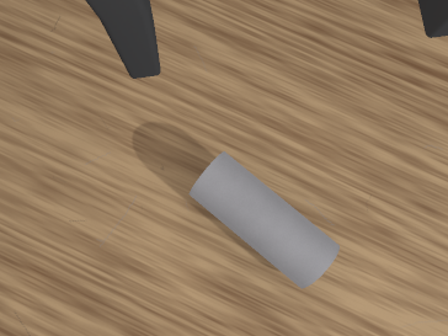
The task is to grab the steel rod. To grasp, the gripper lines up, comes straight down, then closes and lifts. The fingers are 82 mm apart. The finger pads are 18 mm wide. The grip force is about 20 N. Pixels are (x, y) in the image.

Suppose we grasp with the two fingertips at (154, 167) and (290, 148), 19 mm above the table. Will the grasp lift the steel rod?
No.
